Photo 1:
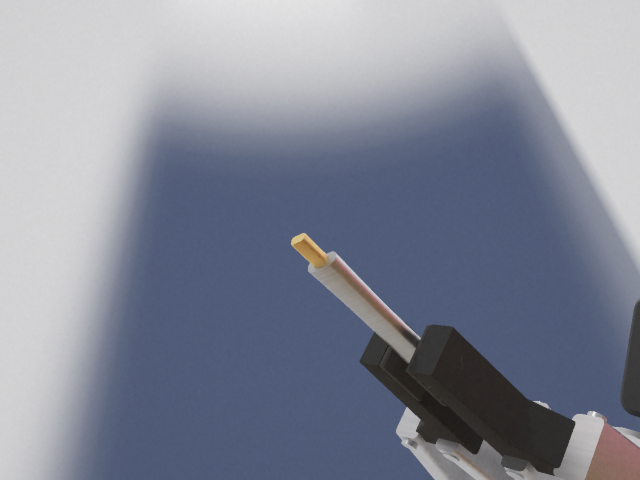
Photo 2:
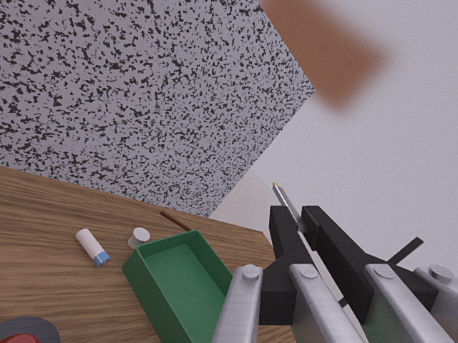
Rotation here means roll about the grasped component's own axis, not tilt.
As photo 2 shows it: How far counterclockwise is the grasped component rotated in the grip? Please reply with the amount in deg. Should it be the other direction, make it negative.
-27
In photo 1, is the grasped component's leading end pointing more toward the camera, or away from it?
toward
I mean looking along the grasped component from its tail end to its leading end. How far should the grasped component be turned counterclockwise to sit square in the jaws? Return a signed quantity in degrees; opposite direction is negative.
27
